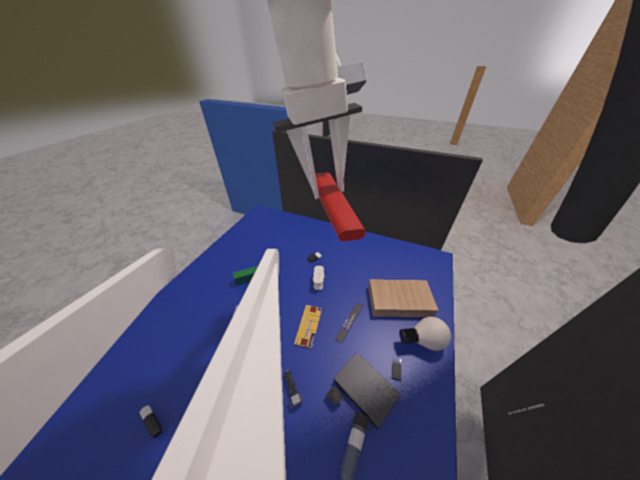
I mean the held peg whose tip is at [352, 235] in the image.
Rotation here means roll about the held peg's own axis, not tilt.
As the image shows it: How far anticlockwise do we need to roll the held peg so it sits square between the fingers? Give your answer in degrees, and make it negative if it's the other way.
+13
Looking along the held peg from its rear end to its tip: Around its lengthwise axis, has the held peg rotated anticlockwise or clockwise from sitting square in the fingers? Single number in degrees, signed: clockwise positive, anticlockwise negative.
-13
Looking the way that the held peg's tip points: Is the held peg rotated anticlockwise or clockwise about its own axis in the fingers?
Anticlockwise
